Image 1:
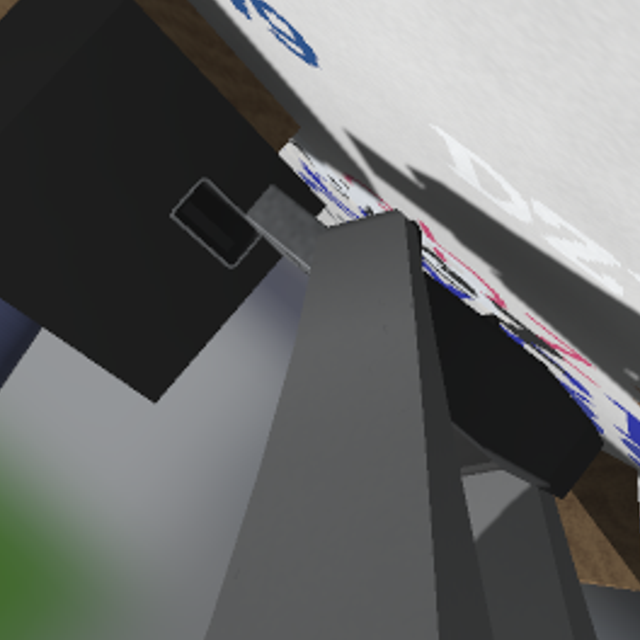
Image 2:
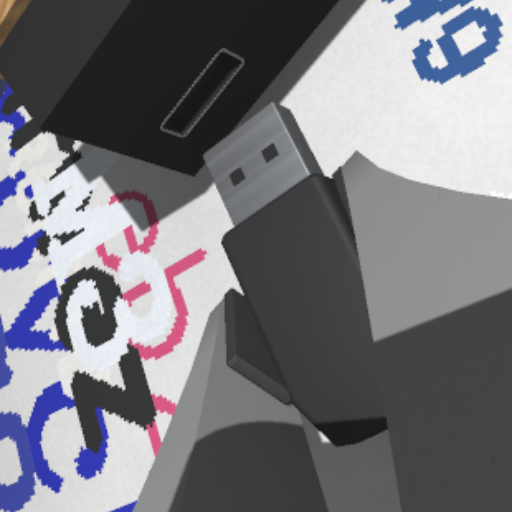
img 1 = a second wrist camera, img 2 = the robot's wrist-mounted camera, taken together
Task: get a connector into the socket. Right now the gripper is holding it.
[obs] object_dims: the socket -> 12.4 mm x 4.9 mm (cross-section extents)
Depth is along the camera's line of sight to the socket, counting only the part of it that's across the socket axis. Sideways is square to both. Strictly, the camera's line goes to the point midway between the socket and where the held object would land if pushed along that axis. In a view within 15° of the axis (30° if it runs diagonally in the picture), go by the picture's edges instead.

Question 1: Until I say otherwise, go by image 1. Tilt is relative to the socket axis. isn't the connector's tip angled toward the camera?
yes
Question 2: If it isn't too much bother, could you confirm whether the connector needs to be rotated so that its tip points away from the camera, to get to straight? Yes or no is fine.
Yes
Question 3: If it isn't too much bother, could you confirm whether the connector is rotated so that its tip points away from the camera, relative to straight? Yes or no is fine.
No
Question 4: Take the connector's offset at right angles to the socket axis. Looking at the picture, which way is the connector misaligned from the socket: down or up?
Up
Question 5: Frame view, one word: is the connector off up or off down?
up
